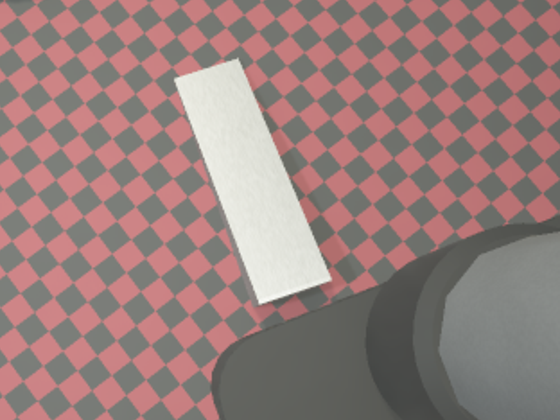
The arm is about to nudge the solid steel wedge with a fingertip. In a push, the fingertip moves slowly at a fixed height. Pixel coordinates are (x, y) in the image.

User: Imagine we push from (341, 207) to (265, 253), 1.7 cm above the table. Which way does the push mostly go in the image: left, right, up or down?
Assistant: left

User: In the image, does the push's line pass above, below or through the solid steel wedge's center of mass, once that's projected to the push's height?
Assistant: Below it

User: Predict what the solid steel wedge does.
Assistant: It slides, and turns clockwise by about 25° (seen from above).
